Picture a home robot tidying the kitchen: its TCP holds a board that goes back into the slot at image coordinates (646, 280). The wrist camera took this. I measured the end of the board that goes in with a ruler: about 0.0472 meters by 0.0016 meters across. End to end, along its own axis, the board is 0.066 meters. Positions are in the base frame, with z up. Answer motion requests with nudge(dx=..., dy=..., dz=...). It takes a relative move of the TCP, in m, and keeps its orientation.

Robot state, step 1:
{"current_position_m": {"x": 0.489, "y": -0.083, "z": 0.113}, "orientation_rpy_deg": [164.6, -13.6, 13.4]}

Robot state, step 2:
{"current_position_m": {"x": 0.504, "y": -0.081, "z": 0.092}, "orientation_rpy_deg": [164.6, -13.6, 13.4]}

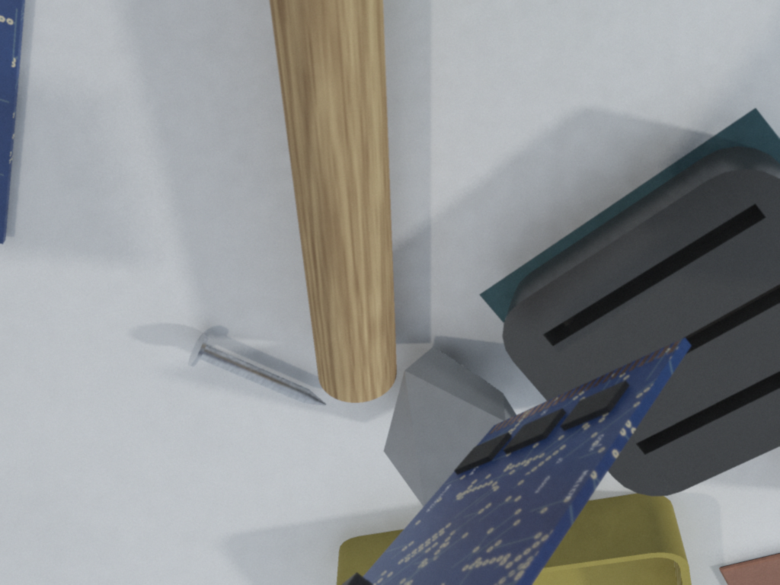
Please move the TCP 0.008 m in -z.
nudge(dx=0.000, dy=0.000, dz=-0.008)

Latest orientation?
[164.6, -13.6, 13.4]
